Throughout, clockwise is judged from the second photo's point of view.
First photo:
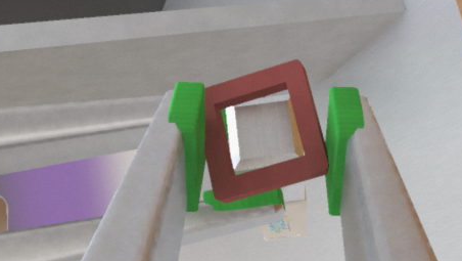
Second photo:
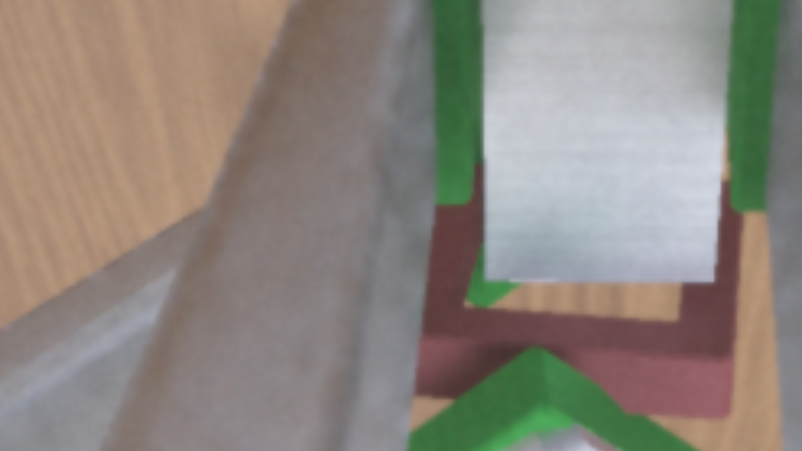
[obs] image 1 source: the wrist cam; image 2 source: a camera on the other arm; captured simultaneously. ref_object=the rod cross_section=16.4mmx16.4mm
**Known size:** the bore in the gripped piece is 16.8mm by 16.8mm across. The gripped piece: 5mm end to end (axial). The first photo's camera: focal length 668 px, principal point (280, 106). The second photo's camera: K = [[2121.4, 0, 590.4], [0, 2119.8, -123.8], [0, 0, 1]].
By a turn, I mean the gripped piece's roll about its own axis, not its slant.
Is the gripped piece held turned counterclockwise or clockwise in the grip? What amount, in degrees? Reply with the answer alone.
Clockwise, 15°

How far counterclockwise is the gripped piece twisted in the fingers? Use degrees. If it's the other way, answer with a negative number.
-15
